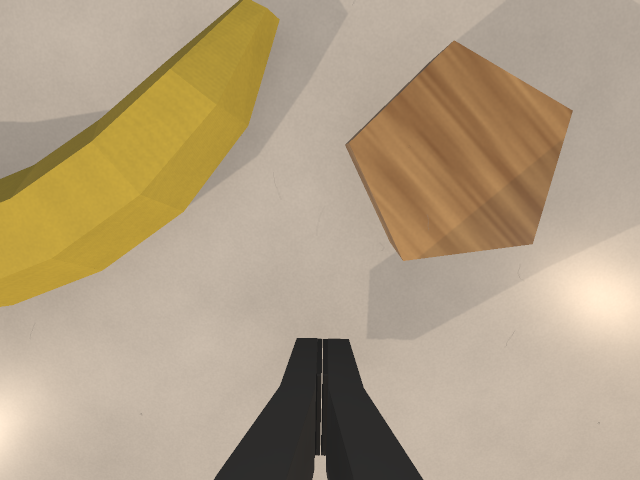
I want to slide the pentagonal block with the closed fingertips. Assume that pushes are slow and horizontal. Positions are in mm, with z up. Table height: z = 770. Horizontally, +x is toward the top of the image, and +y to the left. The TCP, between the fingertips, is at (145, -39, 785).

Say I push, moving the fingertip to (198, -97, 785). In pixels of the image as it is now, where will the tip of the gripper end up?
(554, 183)

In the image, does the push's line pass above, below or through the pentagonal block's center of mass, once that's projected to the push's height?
Below it

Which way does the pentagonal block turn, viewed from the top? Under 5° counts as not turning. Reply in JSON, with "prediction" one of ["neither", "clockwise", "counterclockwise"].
{"prediction": "counterclockwise"}
